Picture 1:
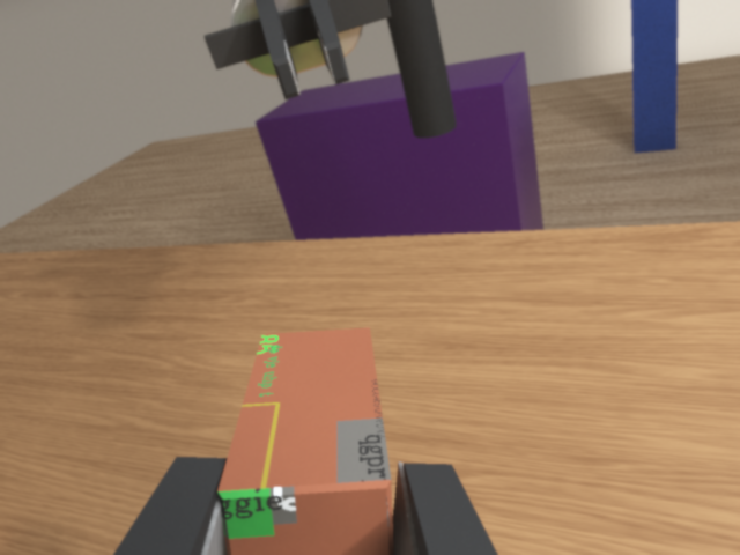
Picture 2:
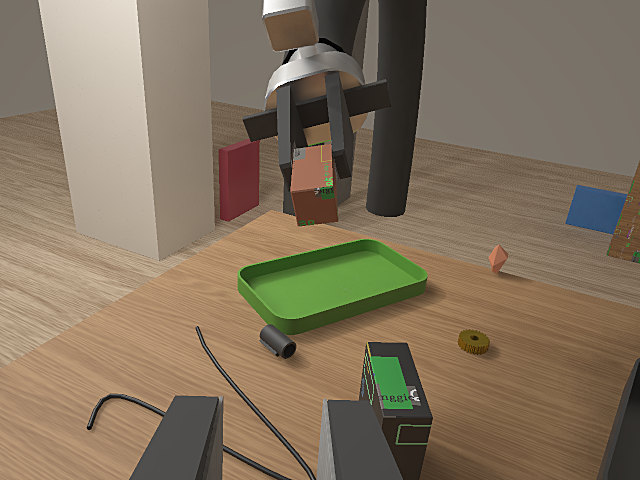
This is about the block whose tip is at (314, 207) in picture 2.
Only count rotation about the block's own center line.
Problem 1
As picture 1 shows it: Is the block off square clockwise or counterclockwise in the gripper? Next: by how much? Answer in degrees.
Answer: counterclockwise, 6.4°
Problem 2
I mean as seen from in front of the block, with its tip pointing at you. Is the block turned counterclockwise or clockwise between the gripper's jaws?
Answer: clockwise
